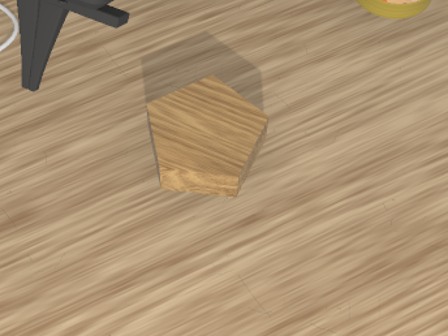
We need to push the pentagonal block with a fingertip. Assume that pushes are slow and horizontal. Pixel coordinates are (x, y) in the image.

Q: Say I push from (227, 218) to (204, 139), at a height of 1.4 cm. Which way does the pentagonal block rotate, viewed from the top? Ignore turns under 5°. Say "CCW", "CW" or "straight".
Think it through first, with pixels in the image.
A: In the image, it goes mostly up.
The center of mass is at (204, 138).
The push's line passes through the center of mass.
Pushing up, through the center of mass, slides it with almost no turn.
Answer: straight
